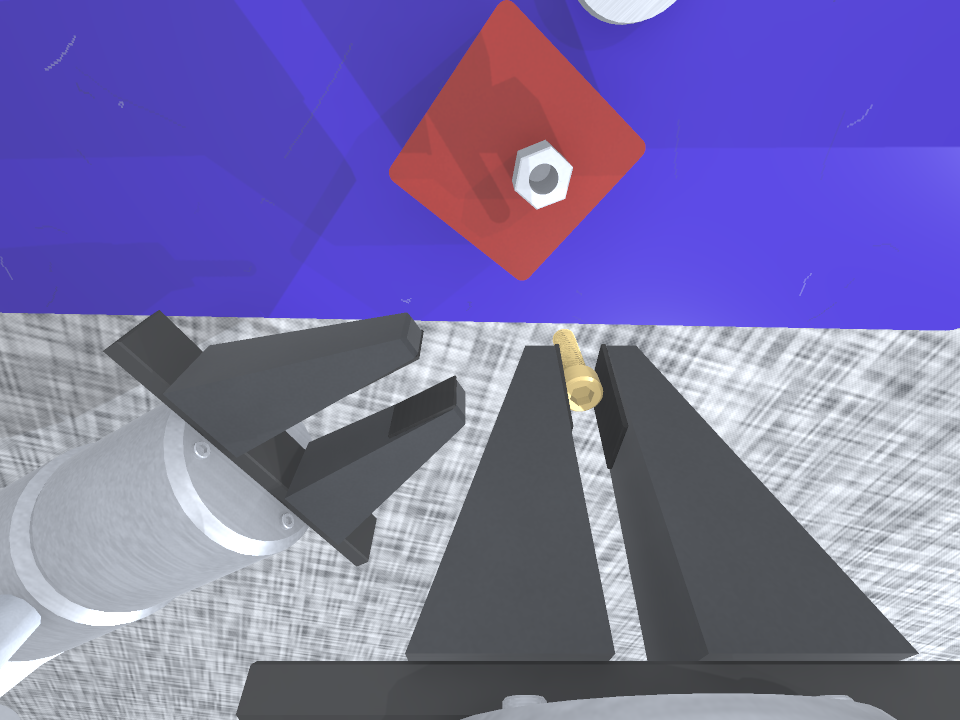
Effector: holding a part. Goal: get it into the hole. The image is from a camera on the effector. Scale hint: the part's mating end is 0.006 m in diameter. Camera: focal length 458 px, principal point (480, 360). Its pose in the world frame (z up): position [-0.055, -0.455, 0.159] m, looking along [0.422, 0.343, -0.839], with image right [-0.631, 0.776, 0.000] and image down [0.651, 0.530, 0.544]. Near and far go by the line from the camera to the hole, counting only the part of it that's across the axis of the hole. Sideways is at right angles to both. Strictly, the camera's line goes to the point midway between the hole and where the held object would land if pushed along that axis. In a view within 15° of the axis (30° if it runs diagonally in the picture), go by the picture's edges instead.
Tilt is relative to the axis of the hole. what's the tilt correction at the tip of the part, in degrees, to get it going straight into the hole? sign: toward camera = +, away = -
+2°
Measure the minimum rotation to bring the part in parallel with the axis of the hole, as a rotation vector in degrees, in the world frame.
[-1, 1, 0]
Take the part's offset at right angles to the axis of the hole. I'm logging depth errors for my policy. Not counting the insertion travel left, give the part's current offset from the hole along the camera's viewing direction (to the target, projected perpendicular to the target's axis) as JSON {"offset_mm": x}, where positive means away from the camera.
{"offset_mm": 37}
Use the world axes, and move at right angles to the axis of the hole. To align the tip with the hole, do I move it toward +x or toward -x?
-x
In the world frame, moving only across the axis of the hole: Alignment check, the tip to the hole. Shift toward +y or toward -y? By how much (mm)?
29 mm -y
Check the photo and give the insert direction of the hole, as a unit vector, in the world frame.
[0.00, 0.00, -1.00]
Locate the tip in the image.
(563, 338)
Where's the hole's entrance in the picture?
(543, 179)
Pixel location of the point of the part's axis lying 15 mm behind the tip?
(573, 368)
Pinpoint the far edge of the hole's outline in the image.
(548, 193)
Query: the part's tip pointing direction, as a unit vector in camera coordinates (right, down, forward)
[0.00, -0.51, 0.86]
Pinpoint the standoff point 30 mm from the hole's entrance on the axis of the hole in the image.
(562, 214)
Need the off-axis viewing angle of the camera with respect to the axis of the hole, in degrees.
14
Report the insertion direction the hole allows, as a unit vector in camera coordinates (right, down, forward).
[0.00, -0.54, 0.84]
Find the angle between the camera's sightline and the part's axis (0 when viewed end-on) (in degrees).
30
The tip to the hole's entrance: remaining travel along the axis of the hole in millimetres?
Unclear from nearly end-on: probably 1 to 14 mm. A look from the side would settle it.
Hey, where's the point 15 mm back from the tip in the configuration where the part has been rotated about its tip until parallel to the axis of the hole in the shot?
(573, 370)
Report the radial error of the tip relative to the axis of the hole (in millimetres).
38
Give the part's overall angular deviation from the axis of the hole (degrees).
2
